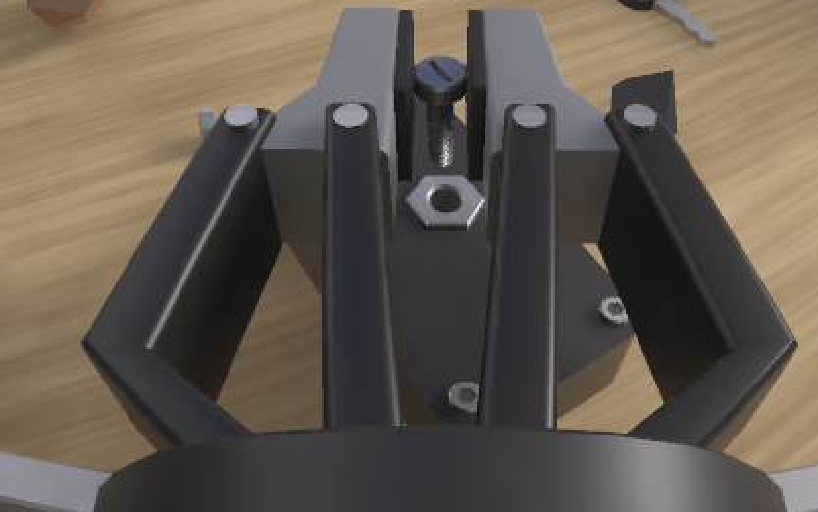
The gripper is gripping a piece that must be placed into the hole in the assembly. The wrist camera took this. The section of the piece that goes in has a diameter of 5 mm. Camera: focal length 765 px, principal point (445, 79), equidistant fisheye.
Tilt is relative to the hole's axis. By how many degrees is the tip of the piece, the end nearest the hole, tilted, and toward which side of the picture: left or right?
3.1° to the right
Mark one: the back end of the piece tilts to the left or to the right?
left
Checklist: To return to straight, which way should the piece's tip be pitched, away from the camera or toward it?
The tip should be pitched 2.5° toward the camera.
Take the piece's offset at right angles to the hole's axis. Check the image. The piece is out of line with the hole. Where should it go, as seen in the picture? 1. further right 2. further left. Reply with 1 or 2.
1
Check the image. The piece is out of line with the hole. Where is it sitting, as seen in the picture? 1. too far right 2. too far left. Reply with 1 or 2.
2
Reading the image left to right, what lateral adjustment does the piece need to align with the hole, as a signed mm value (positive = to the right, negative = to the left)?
+2 mm
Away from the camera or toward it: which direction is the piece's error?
Away from the camera.
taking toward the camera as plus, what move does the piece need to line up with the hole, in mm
+3 mm
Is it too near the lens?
No
